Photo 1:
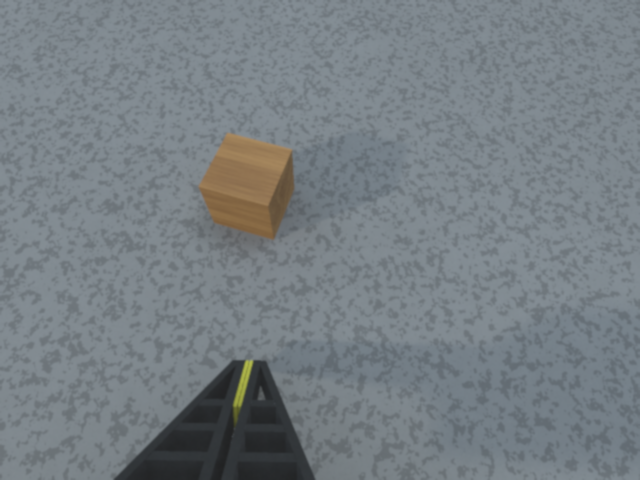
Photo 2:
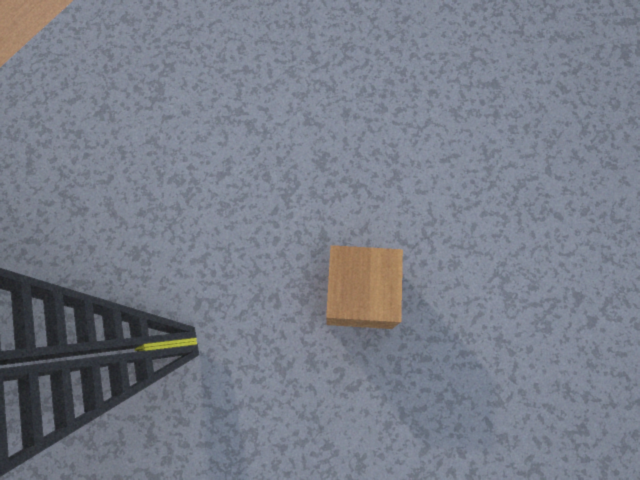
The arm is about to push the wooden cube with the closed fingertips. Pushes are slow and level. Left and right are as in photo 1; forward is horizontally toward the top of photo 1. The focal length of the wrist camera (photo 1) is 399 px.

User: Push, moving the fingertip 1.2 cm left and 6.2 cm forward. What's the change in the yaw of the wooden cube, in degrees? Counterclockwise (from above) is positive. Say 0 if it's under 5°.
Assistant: -26
